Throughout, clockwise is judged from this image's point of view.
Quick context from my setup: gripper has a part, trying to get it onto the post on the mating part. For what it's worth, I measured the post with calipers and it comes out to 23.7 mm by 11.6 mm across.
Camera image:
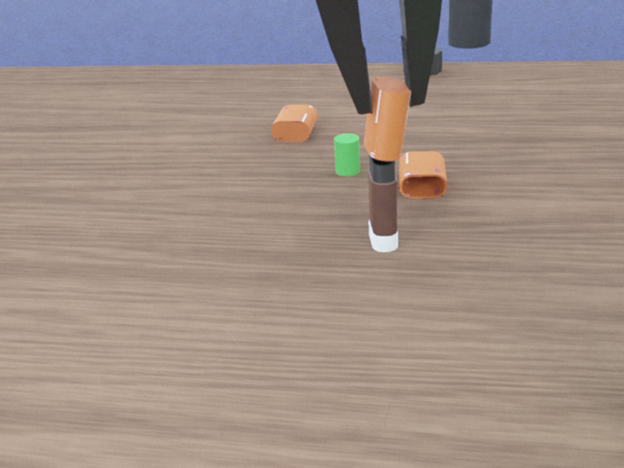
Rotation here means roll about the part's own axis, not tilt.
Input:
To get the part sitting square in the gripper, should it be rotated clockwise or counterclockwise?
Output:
Clockwise
